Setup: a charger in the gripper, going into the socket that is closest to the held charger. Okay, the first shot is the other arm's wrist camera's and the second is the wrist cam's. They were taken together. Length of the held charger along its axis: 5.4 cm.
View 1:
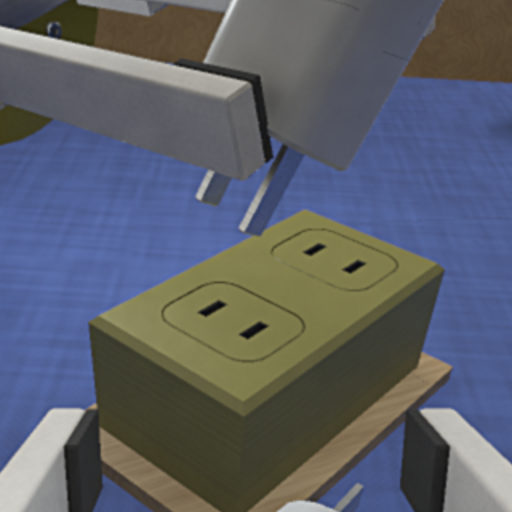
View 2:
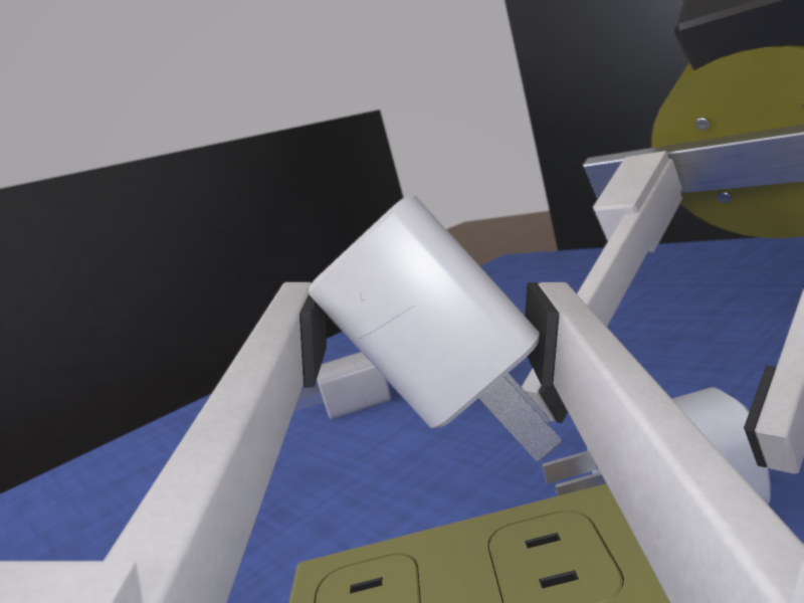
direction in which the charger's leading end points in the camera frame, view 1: [-0.46, 0.79, 0.41]
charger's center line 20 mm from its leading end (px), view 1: (275, 122)
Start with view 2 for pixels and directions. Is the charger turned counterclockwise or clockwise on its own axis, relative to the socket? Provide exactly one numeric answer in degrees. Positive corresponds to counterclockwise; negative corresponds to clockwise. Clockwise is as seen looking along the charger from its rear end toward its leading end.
-2
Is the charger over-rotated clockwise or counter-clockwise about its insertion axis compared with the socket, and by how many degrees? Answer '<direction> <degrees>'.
clockwise 2
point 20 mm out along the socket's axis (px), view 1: (237, 239)
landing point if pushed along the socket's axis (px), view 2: (570, 550)
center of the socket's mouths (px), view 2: (550, 558)
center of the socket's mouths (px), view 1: (232, 319)
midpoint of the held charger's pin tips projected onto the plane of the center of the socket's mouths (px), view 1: (221, 328)
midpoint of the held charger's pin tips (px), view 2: (544, 439)
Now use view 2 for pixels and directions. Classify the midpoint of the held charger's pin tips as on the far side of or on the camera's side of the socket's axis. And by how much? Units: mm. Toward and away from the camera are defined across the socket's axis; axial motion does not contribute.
1.4 mm to the far side
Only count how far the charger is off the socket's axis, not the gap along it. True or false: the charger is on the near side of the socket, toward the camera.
False
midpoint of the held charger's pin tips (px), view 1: (227, 218)
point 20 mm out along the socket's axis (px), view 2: (530, 476)
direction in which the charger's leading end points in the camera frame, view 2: [0.67, 0.74, 0.02]
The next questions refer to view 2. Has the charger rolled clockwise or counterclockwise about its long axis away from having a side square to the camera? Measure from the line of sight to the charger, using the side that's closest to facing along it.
clockwise
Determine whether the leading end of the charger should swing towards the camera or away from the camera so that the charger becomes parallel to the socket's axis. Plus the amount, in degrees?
7° away
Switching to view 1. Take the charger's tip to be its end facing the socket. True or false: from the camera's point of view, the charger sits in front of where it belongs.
True
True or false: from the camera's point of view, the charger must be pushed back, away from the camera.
True
